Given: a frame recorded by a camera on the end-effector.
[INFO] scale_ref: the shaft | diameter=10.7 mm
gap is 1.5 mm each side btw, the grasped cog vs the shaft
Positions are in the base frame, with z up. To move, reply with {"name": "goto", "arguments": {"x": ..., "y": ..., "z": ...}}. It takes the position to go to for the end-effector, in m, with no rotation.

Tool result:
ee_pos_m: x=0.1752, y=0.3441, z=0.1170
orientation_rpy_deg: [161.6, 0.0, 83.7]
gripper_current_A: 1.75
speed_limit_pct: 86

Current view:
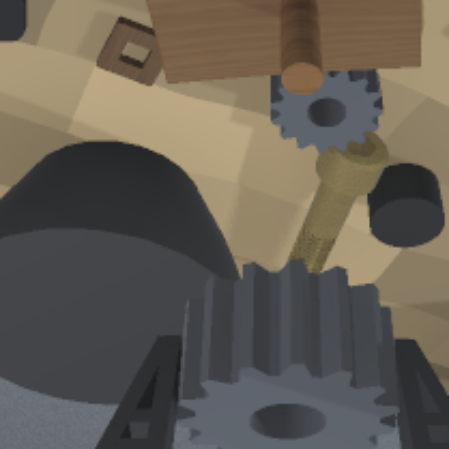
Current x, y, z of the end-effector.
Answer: x=0.1752, y=0.3441, z=0.1170

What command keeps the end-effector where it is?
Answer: {"name": "goto", "arguments": {"x": 0.1752, "y": 0.3441, "z": 0.1170}}
